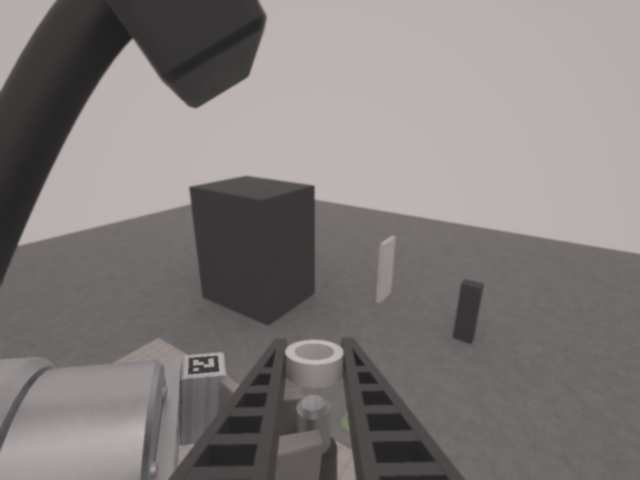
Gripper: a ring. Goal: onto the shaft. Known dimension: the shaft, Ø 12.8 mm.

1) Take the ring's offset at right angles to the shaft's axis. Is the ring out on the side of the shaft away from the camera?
No
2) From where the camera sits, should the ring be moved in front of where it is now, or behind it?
behind
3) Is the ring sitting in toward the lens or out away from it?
in
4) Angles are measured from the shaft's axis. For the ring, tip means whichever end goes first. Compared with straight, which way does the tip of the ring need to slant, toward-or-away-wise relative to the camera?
Away from the camera
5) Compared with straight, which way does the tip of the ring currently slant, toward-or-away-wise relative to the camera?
Toward the camera
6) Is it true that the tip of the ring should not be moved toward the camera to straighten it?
Yes
